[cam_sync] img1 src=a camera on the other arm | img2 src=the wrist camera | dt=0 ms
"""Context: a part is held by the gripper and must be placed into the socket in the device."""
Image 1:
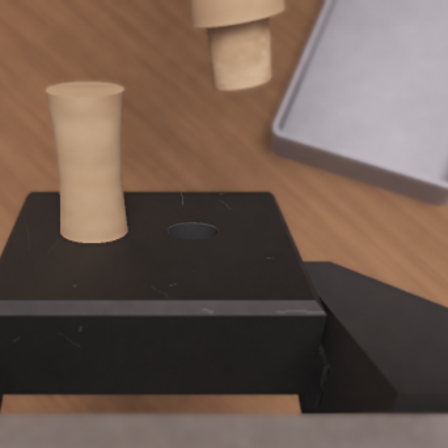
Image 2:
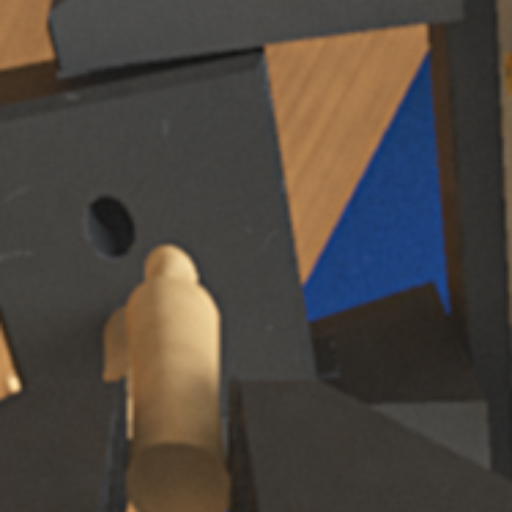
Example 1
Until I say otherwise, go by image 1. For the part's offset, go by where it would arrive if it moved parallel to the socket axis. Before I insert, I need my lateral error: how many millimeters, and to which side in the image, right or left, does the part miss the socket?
5.5 mm, right
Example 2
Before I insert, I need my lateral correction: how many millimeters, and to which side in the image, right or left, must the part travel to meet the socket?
5.5 mm, left
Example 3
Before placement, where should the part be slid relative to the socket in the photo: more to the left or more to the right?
It should be slid more to the left.
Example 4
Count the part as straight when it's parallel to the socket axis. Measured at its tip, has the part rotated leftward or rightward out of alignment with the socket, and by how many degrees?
Rightward, 10°
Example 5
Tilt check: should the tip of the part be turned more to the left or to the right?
left
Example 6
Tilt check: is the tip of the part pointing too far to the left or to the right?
right
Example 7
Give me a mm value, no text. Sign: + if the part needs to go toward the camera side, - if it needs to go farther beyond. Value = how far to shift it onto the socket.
-8.0
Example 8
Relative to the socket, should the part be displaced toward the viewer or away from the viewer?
Away from the viewer
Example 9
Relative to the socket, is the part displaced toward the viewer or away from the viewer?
Toward the viewer
